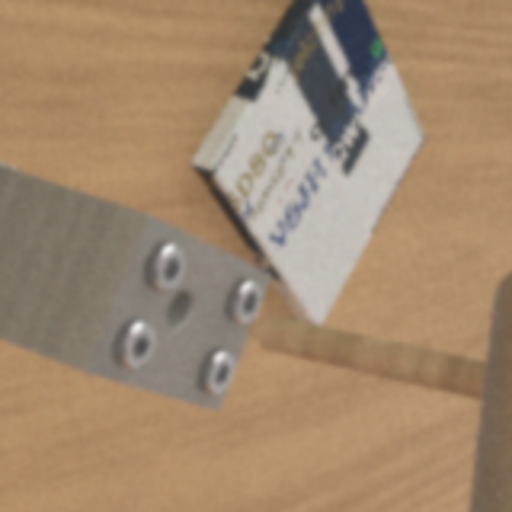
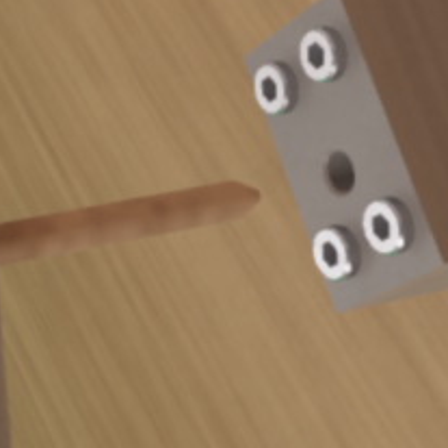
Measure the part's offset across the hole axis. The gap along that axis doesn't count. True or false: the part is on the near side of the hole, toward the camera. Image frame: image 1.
True
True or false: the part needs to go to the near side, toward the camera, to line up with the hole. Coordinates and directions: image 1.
False
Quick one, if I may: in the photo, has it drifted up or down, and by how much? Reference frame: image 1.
Up, 0.7 mm
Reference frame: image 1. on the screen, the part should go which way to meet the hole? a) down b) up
a
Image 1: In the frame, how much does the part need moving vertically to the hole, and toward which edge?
0.7 mm, toward the bottom edge
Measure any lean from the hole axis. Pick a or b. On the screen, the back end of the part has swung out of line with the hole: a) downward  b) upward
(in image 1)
b
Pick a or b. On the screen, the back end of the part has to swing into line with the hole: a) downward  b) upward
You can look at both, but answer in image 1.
a
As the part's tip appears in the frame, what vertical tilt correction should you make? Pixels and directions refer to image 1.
Tip tilted up
